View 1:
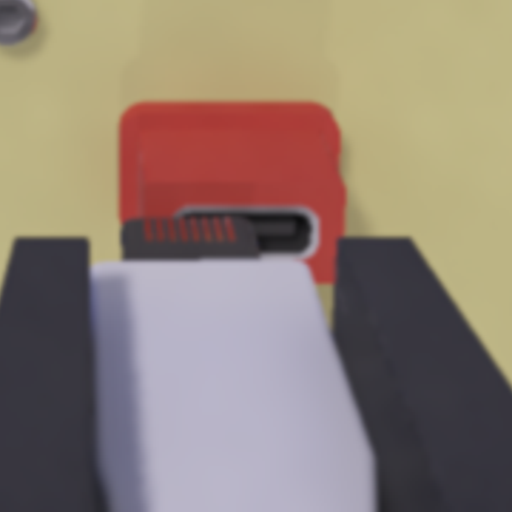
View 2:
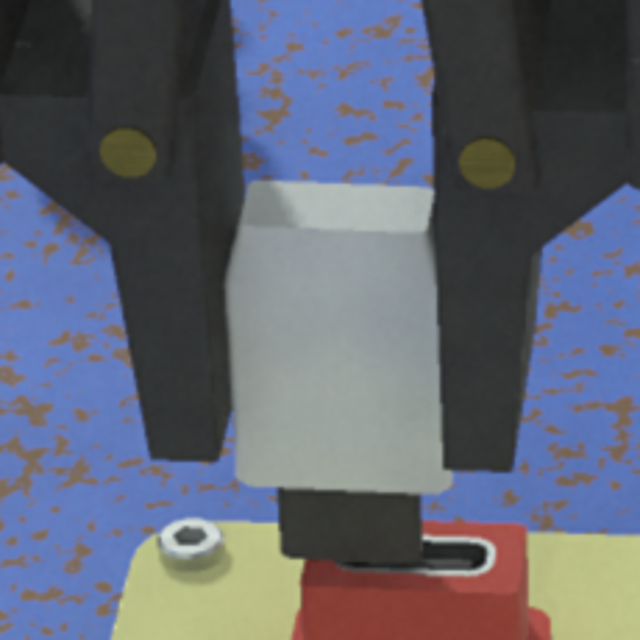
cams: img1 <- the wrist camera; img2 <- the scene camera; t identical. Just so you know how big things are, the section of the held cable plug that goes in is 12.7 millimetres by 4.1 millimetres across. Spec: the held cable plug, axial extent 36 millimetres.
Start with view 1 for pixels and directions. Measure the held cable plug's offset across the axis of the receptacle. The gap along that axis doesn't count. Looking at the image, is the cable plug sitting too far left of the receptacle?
Yes
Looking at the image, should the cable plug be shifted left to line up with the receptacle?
No
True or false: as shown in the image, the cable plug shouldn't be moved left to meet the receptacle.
True
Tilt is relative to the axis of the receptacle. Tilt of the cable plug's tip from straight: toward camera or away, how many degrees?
Toward, 2°
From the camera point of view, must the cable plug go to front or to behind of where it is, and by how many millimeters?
To behind, 1.3 mm
